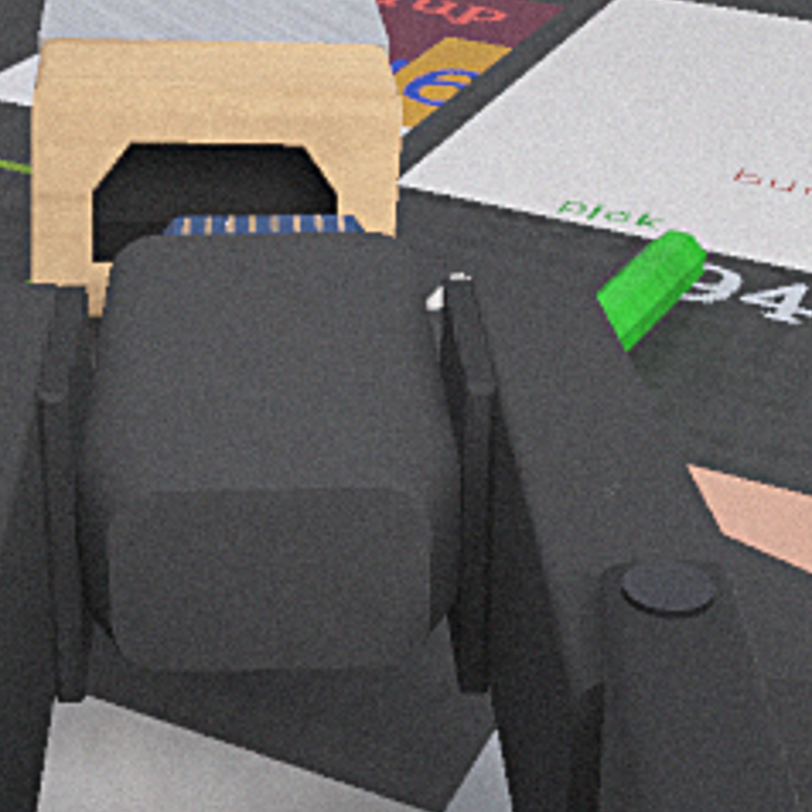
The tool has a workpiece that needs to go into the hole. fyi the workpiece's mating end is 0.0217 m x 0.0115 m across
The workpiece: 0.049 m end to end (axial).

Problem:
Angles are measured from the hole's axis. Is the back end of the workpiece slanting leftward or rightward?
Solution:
It slants leftward.
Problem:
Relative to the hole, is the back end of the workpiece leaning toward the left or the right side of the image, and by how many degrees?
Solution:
Toward the left side, 2 degrees
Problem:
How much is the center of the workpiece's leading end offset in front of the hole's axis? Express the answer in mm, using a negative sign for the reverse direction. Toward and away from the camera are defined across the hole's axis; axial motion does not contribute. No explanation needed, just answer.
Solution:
-3
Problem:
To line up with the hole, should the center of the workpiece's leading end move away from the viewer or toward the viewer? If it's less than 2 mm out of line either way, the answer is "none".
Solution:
Toward
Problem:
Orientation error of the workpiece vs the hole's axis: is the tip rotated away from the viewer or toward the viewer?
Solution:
Away
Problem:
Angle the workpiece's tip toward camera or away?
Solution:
toward
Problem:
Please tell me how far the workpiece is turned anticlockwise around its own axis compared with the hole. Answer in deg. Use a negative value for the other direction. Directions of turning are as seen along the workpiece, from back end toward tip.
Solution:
+3
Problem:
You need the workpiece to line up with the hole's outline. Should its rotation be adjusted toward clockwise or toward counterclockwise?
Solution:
It should be adjusted toward clockwise.
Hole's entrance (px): (215,204)
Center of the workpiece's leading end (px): (264,276)
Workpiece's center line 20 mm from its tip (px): (266,380)
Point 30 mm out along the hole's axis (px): (225,355)
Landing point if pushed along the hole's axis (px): (259,228)
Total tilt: 3°
